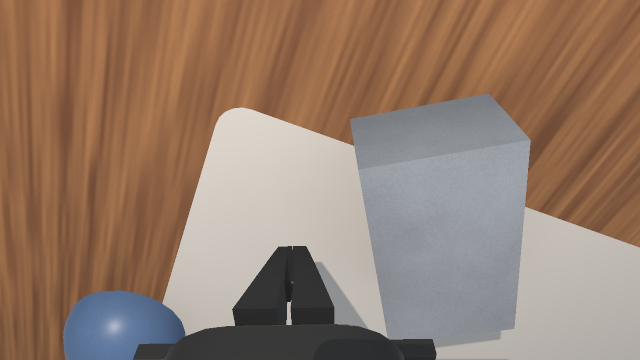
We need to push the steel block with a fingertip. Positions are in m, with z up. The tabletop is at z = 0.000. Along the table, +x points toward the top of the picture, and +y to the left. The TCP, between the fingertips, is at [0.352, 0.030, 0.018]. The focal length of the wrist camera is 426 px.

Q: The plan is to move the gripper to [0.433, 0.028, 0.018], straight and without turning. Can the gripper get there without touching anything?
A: Yes.
